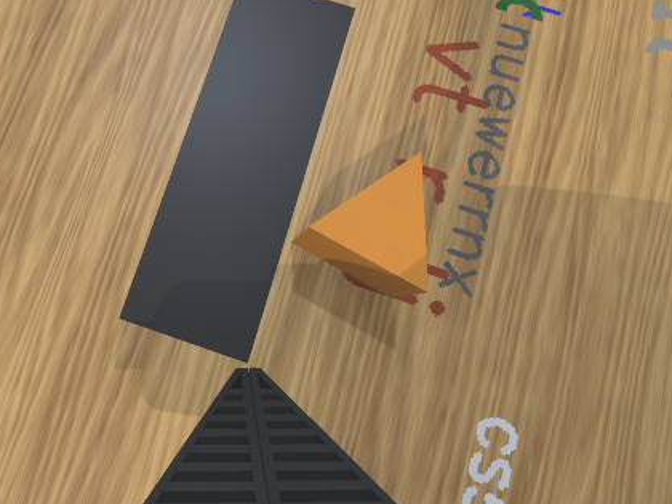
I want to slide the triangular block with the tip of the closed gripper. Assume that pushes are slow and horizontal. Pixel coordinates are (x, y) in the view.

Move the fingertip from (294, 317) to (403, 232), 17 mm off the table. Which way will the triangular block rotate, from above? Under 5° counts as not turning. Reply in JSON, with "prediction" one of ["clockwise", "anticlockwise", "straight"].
{"prediction": "anticlockwise"}
